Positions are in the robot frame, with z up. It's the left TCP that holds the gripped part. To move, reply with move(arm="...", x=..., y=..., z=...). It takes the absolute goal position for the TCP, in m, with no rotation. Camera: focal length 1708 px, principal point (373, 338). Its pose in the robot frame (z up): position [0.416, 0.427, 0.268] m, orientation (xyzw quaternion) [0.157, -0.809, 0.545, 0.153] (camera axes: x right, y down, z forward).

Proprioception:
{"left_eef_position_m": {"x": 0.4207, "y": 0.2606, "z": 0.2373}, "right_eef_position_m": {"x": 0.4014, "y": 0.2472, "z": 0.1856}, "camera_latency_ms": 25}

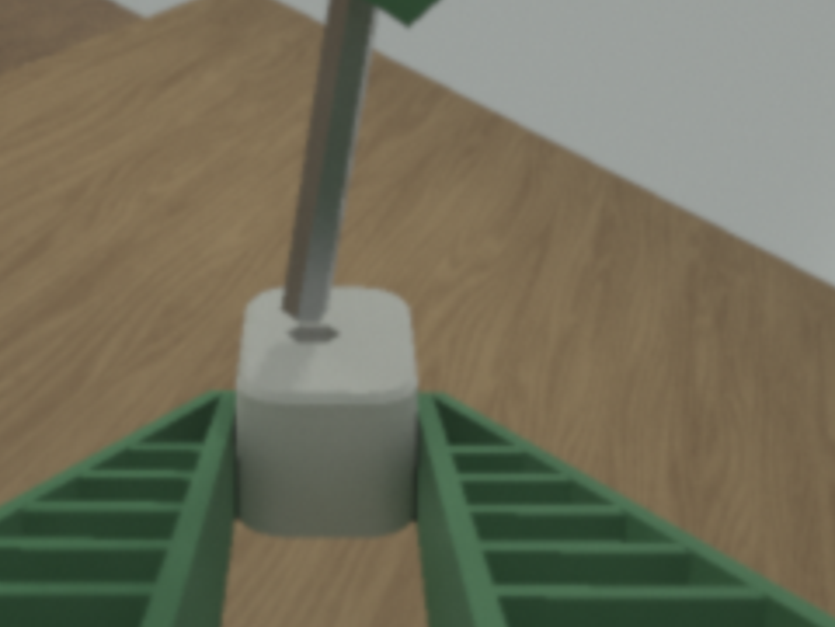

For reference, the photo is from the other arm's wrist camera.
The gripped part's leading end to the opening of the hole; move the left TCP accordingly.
move(arm="left", x=0.4188, y=0.2608, z=0.2356)
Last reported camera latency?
25 ms
